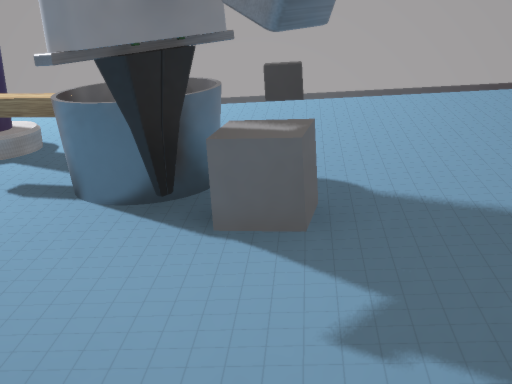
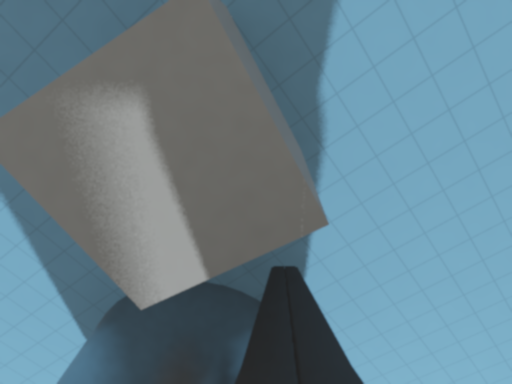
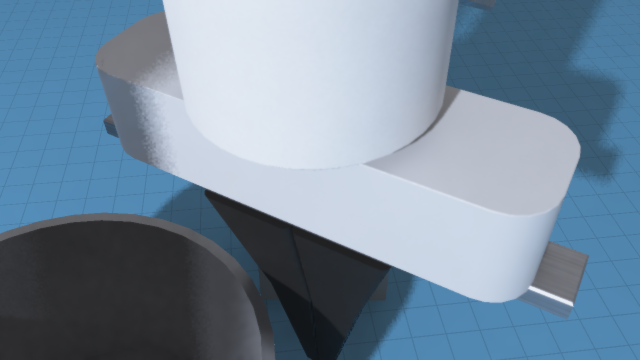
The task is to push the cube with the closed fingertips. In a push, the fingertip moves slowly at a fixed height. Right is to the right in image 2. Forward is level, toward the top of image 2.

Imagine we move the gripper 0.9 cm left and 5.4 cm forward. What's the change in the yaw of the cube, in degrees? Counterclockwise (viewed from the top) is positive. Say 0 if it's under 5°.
20

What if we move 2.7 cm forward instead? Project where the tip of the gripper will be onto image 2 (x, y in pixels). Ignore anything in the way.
[286, 207]
